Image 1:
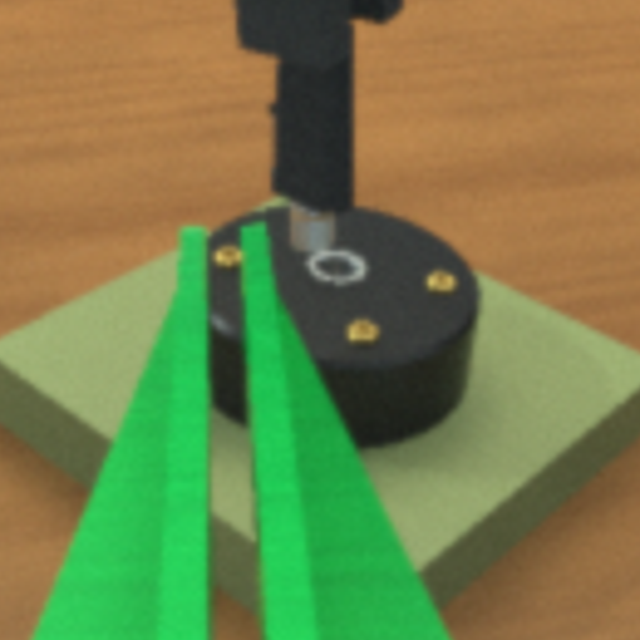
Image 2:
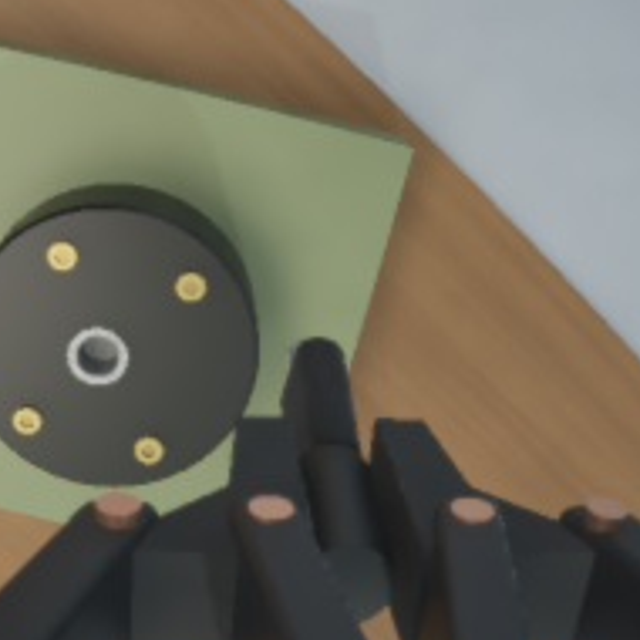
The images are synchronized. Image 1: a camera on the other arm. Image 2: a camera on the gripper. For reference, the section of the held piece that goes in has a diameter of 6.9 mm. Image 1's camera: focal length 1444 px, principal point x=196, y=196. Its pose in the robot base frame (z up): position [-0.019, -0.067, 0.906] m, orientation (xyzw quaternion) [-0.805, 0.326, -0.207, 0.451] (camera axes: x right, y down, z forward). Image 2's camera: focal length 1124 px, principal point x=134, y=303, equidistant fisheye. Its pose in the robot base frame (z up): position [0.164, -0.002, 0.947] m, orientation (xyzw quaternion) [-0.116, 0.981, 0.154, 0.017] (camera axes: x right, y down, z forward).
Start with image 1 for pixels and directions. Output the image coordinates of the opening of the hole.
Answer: x=337, y=266
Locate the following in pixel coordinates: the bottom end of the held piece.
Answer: x=311, y=242
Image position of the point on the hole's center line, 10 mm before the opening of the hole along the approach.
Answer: x=341, y=221
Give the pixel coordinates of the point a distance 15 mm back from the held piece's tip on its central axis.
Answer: x=313, y=158
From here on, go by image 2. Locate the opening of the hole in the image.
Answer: x=97, y=356
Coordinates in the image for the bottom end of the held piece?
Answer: x=308, y=358
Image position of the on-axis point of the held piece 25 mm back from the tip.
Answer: x=321, y=433
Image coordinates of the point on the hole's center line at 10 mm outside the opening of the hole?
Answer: x=91, y=376
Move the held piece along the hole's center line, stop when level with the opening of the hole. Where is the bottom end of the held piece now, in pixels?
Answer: x=296, y=304
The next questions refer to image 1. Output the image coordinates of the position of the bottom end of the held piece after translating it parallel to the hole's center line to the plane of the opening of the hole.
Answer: x=298, y=381
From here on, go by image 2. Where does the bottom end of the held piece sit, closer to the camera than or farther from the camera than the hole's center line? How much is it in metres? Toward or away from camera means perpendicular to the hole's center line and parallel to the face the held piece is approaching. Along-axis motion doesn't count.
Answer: 0.0121 m closer
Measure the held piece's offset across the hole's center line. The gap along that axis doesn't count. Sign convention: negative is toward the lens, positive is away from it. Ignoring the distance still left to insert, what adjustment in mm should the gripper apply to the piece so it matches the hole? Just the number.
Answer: 12.1
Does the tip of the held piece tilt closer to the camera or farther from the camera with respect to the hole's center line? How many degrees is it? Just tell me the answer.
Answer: 4° closer
